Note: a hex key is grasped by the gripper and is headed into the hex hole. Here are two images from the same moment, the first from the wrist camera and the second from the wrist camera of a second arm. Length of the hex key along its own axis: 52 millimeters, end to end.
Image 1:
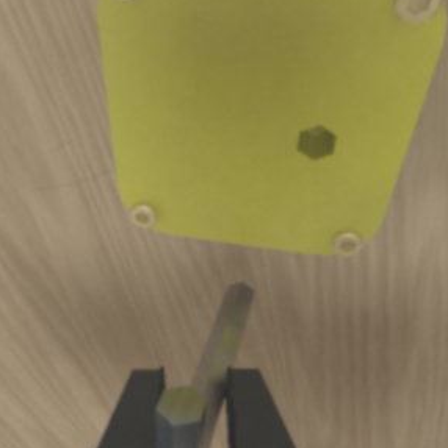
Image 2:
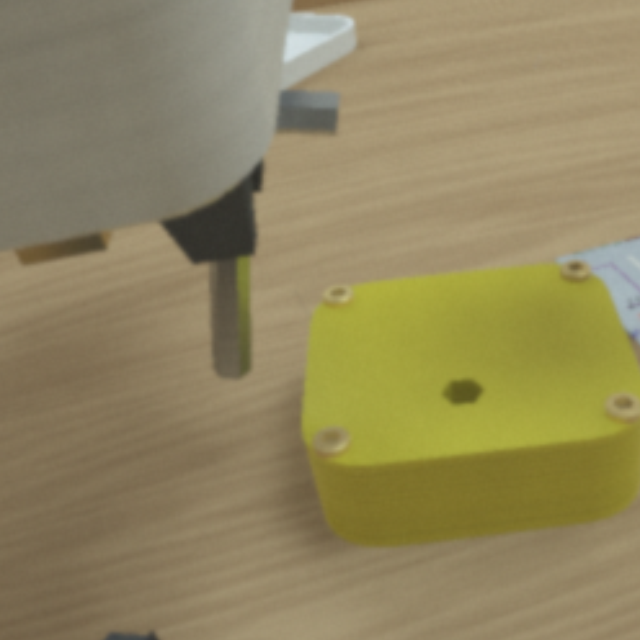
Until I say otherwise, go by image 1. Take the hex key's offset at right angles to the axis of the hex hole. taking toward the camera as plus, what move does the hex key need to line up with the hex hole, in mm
+40.7 mm
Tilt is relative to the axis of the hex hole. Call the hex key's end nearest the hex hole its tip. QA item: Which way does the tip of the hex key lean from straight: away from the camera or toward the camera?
The tip leans 11° away from the camera.
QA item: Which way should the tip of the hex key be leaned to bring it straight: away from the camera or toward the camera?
The tip should be leaned 11° toward the camera.
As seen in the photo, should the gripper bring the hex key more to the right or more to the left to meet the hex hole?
It should bring it more to the right.
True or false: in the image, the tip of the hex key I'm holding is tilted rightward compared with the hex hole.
True
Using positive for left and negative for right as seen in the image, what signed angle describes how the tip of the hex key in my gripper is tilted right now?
-5°
